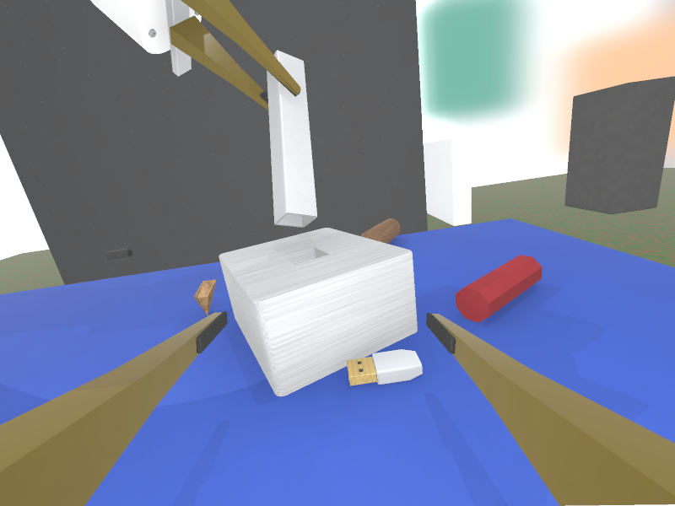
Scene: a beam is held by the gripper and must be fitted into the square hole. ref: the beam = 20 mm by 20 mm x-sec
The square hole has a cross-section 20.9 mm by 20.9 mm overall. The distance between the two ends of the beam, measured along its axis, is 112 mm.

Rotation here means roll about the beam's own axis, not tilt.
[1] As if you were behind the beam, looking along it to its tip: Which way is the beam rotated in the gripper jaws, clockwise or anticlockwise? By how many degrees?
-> anticlockwise, 8°

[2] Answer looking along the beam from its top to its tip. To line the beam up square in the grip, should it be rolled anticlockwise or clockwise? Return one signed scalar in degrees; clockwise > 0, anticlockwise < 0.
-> 8

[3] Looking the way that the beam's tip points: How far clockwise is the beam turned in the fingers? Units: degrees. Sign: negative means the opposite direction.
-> -8

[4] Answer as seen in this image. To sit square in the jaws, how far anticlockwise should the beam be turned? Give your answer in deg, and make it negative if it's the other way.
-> 8
